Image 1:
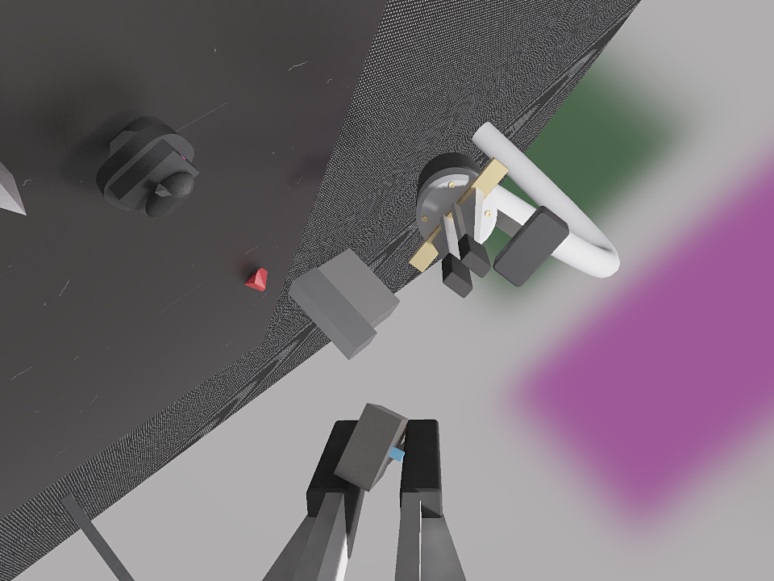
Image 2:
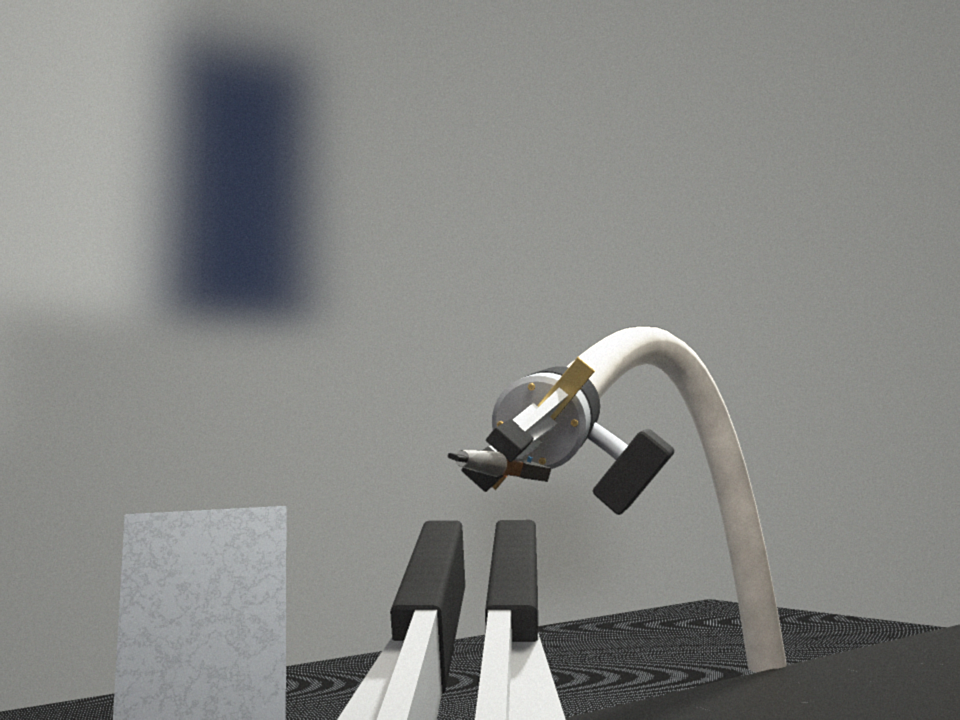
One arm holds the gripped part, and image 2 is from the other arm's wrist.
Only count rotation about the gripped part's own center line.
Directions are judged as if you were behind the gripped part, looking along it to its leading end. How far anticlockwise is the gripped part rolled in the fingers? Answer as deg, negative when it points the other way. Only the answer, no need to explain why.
-26

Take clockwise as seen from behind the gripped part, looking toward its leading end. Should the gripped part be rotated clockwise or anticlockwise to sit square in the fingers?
anticlockwise

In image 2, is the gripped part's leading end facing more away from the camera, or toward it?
toward

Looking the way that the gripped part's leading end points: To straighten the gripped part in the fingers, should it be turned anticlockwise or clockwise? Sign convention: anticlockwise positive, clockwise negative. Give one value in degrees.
+26
